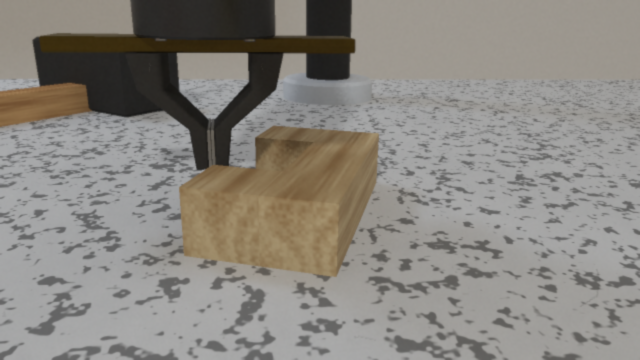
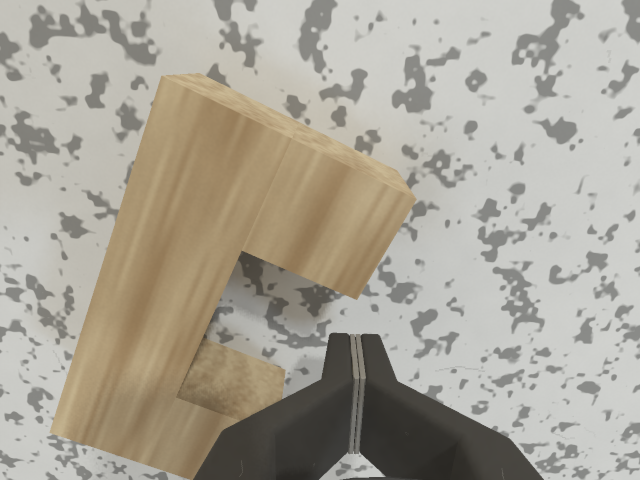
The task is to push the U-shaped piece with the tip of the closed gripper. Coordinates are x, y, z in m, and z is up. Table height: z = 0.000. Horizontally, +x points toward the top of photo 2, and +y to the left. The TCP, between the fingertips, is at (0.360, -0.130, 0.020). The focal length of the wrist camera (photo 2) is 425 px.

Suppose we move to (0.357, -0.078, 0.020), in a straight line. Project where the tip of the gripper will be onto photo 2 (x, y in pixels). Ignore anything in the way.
(163, 377)

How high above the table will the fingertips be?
0.020 m

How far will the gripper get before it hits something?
About 0.022 m

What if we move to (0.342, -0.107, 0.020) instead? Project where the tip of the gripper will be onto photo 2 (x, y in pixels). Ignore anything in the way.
(270, 419)
